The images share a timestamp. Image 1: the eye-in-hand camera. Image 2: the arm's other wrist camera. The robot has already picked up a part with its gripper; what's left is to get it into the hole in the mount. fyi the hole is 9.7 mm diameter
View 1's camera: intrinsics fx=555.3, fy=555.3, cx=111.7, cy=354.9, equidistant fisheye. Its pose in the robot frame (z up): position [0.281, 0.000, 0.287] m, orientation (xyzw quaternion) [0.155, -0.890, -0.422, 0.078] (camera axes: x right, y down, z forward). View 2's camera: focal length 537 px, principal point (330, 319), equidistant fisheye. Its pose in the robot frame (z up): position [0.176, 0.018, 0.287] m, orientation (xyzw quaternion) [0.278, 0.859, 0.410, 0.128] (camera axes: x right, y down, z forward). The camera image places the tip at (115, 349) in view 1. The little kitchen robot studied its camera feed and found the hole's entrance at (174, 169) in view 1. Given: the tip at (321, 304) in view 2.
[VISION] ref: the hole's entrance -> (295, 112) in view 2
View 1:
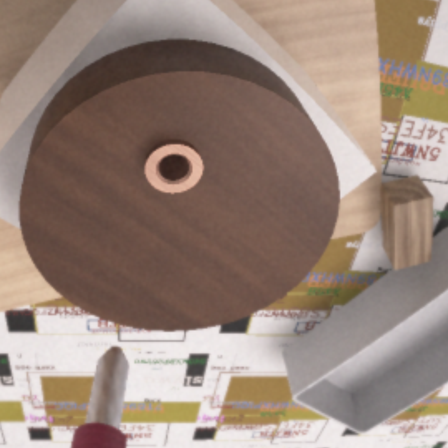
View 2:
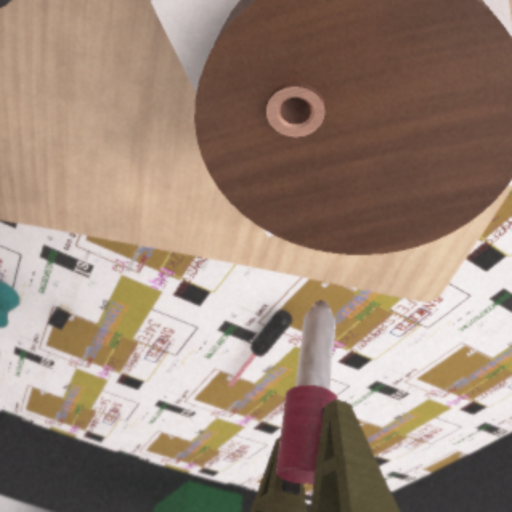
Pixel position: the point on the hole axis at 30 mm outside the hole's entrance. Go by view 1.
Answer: (184, 227)

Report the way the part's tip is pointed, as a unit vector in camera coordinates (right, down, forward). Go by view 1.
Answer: [0.14, -0.77, 0.63]

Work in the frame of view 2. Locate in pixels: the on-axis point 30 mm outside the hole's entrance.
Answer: (290, 166)

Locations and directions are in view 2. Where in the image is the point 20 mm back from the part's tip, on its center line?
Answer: (314, 370)

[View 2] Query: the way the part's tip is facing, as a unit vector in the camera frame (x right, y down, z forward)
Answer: [0.08, -0.84, 0.53]

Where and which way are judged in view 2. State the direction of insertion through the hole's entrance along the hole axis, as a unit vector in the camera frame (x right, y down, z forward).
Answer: [-0.01, -0.78, 0.63]

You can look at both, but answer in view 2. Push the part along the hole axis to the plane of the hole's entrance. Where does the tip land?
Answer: (321, 183)

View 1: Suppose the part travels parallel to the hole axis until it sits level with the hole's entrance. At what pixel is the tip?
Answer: (113, 225)

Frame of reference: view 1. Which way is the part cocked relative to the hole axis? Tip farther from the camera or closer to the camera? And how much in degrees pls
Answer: 1° farther

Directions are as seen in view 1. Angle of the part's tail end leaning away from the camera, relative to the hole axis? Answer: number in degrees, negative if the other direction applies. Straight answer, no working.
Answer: -1

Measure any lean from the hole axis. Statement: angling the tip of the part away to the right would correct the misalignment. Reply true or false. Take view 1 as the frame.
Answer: false

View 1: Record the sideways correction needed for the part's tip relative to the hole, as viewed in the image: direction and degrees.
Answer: Left, 8°

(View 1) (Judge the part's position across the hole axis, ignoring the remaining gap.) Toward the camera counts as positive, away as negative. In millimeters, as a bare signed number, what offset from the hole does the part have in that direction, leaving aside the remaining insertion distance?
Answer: -20
